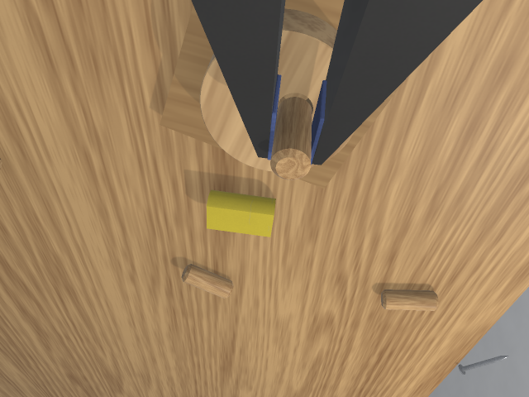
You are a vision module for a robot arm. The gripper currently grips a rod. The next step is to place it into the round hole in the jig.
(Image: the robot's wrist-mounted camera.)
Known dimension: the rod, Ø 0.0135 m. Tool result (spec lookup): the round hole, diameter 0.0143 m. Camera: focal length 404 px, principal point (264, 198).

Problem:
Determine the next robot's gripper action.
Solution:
It's lined up and straight, so guide it straight in.
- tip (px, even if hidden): (294, 109)
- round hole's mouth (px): (294, 109)
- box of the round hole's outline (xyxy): [276, 92, 313, 124]
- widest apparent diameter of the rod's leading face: 24 px
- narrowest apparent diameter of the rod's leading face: 21 px
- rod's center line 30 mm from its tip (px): (291, 156)
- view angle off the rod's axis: 32°
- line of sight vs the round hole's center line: 32°
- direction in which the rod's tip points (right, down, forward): [0.10, -0.69, 0.71]

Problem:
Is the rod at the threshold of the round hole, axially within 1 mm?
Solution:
yes
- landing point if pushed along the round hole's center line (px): (294, 109)
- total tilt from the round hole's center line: 0°
